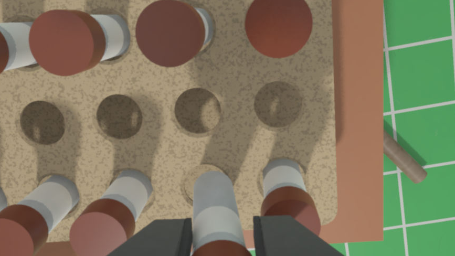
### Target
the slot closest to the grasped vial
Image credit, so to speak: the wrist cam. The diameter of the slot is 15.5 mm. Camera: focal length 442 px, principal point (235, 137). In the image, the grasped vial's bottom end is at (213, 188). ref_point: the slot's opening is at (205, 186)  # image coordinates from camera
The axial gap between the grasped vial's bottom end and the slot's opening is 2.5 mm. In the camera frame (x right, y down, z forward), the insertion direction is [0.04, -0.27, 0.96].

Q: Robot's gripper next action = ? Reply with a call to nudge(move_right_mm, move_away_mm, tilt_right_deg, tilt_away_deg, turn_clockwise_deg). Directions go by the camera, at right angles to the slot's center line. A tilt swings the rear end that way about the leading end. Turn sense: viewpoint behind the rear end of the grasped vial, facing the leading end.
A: nudge(-2.6, 1.1, -7, 2, 0)
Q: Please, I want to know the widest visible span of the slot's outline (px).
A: 45 px
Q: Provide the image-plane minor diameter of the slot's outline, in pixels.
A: 42 px
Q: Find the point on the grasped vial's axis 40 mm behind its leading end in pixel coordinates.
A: (219, 248)
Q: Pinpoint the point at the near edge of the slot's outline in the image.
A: (210, 166)
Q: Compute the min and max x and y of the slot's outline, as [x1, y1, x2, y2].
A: [183, 165, 228, 207]
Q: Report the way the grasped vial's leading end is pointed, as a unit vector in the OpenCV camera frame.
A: [-0.09, -0.26, 0.96]
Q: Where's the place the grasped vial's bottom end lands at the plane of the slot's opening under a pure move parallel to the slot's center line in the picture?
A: (213, 185)
